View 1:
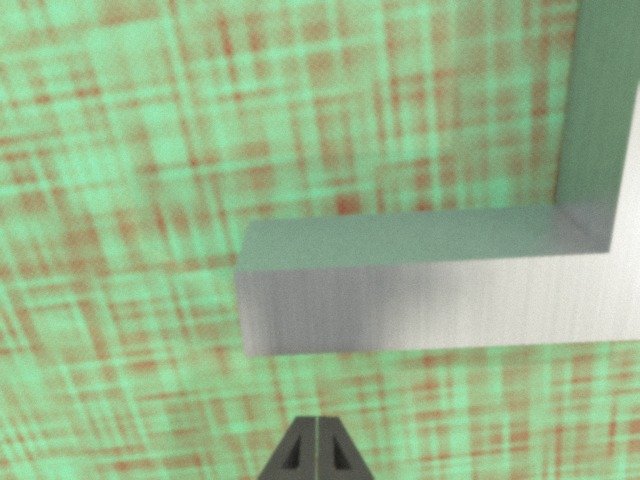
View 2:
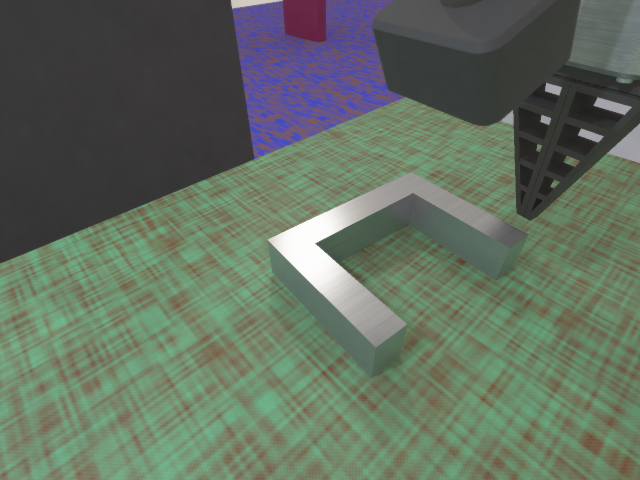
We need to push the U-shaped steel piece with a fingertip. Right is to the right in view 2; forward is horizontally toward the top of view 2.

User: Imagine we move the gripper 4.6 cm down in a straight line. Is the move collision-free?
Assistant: No
